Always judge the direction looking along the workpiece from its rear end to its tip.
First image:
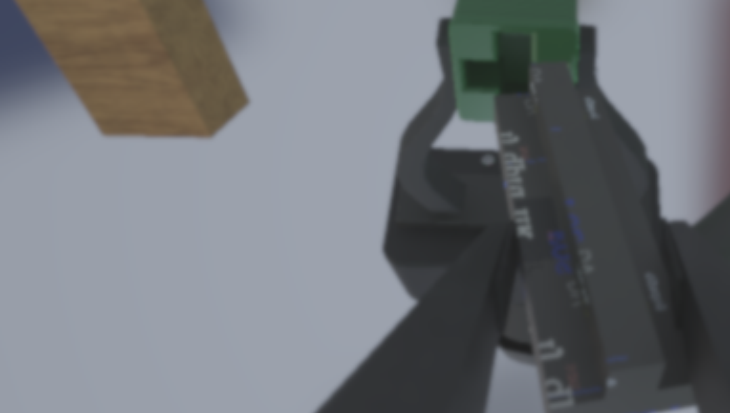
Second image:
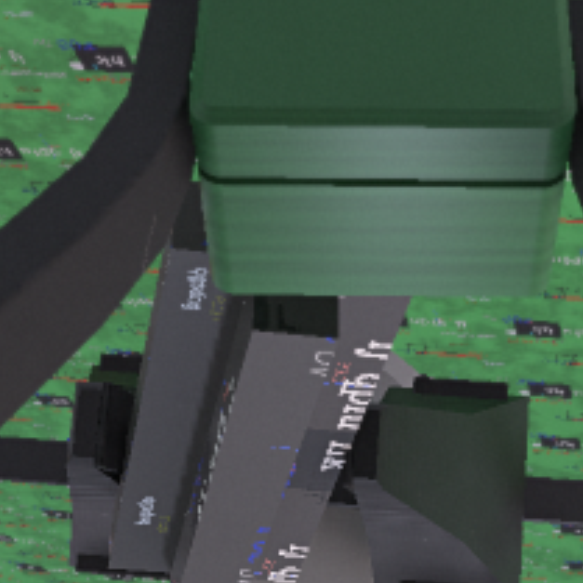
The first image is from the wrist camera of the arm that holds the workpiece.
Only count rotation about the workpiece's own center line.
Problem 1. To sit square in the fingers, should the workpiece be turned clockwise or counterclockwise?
Counterclockwise
